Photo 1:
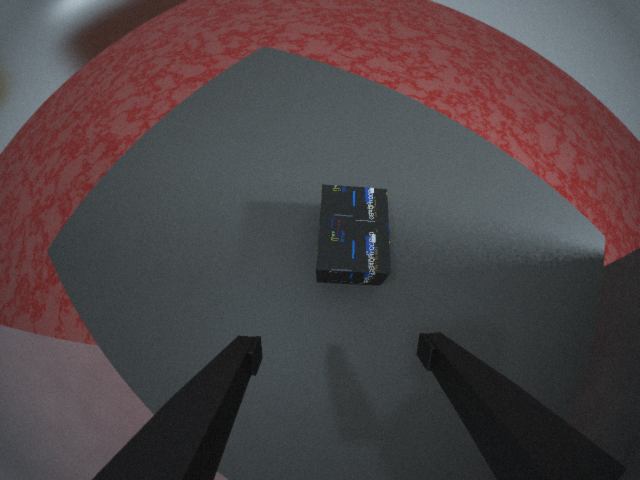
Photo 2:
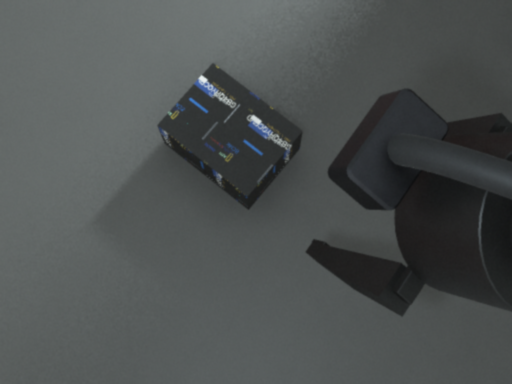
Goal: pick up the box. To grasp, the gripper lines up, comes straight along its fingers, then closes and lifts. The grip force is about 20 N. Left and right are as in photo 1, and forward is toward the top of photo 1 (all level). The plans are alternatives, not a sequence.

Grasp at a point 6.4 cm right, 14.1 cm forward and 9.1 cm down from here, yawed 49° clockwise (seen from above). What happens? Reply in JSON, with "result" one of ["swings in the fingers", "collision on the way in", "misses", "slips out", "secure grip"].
{"result": "misses"}

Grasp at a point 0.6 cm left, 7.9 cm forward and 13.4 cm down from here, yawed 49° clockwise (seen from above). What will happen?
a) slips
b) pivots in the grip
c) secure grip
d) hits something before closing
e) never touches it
a

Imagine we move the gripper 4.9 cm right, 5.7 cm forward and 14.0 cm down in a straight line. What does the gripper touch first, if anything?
Nothing

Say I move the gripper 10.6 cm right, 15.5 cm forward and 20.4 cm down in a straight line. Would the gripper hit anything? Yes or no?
Yes
